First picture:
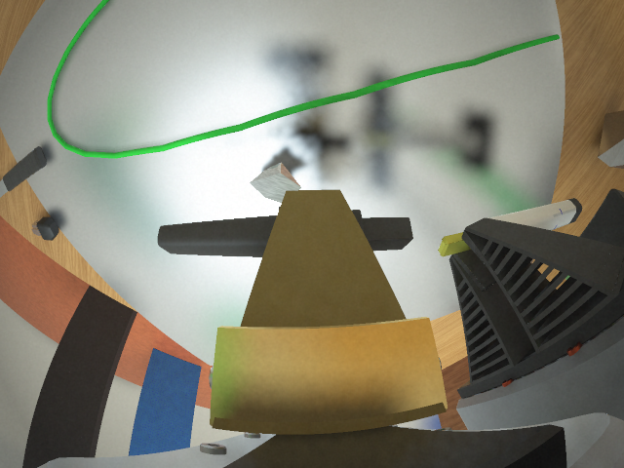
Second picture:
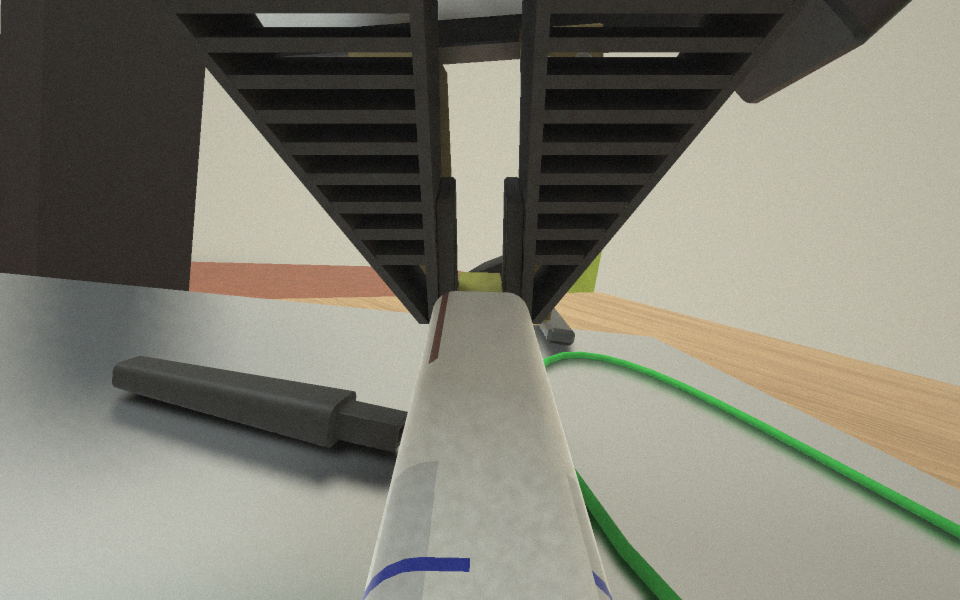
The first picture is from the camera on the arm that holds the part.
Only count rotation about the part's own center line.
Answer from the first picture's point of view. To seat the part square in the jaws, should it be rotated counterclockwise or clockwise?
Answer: Counterclockwise

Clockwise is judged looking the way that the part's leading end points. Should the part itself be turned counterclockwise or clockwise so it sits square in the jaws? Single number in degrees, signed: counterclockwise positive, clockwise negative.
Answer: +18
